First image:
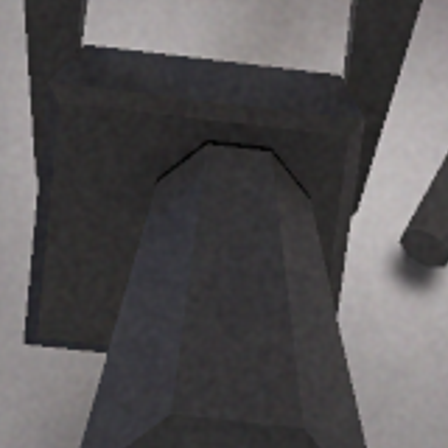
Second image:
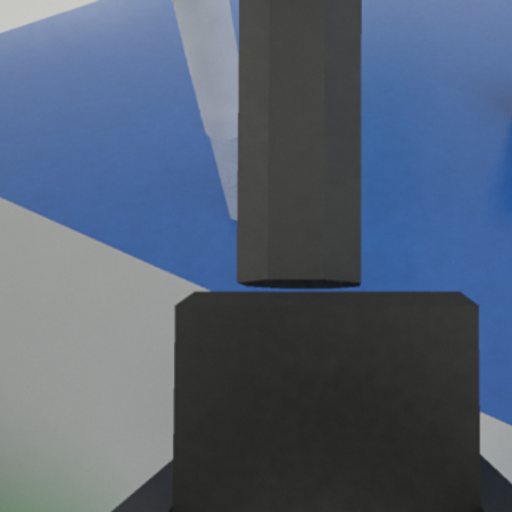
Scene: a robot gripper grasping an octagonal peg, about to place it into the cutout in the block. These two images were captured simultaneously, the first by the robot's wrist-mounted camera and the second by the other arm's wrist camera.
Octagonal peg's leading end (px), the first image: [230, 222]
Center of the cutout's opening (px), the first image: [229, 218]
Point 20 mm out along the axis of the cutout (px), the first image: [228, 264]
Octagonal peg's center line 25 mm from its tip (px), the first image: [228, 284]
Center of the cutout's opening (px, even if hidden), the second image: [301, 296]
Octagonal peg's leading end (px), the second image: [301, 284]
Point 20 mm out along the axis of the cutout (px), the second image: [301, 179]
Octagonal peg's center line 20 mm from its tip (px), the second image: [301, 168]
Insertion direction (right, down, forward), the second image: [0.00, 1.00, -0.04]
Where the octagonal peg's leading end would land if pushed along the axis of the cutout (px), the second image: [301, 296]
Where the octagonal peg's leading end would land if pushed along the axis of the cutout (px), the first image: [230, 218]
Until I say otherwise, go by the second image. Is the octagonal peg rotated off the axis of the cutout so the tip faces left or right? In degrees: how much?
0°
